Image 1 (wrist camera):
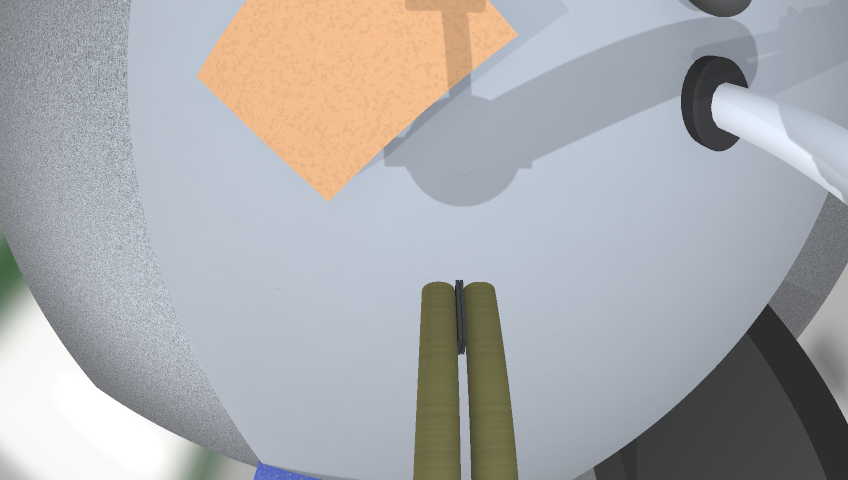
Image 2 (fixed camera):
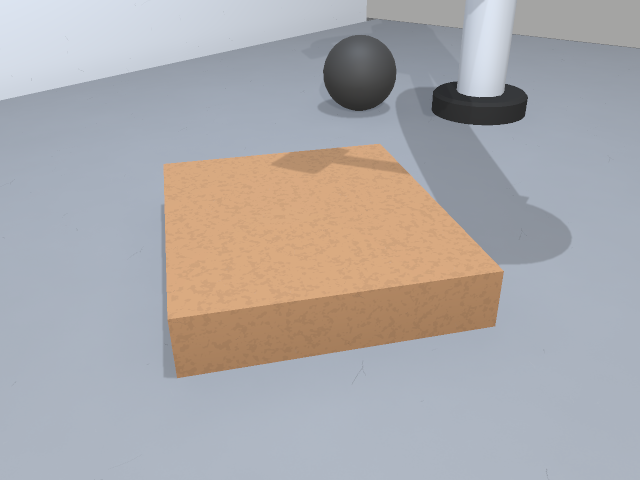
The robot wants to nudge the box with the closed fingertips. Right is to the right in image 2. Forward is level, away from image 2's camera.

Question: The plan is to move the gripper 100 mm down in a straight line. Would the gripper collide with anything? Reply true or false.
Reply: false
